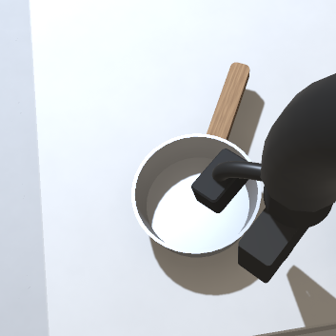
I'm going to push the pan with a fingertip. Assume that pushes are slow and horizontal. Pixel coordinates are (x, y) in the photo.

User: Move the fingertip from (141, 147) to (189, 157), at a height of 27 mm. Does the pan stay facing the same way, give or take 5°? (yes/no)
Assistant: no

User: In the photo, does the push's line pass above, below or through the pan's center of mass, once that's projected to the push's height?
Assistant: Above it

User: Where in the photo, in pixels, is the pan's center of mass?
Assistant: (199, 193)

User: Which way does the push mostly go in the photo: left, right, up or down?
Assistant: right
